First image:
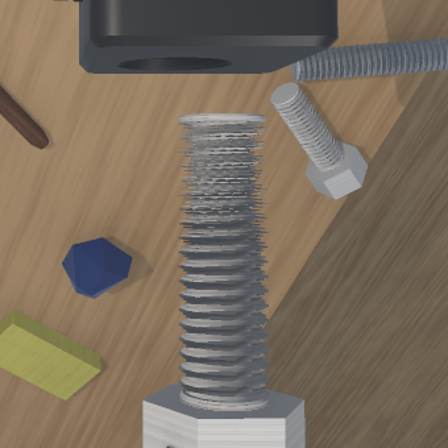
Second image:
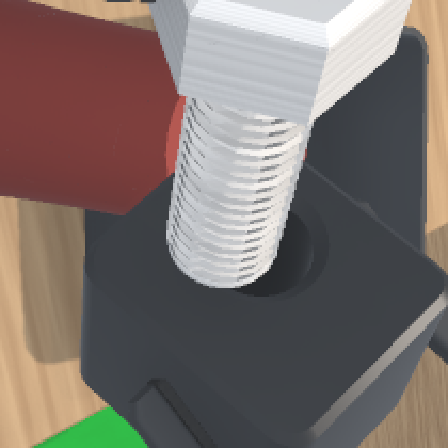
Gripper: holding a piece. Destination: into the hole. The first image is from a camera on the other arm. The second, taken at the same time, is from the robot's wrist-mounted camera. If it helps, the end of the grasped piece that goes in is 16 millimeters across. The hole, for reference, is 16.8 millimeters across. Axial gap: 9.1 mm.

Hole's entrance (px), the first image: (174, 64)
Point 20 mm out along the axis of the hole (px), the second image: (276, 168)
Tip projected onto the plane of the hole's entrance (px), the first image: (221, 65)
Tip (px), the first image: (222, 115)
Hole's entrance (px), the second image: (258, 240)
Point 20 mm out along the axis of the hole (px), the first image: (174, 176)
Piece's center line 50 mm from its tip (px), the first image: (223, 398)
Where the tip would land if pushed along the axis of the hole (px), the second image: (215, 272)
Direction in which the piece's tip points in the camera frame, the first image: [0.00, -1.00, 0.05]
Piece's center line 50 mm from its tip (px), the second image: (267, 24)
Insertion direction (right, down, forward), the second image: [0.02, 0.52, 0.85]
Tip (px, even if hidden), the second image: (221, 241)
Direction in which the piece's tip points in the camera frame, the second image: [0.01, 0.52, 0.85]
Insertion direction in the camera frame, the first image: [0.00, -1.00, 0.04]
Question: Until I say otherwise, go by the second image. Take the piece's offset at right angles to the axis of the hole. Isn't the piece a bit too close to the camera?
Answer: Yes
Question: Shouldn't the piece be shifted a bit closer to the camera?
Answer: No
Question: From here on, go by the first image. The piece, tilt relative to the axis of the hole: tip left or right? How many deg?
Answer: 0 degrees
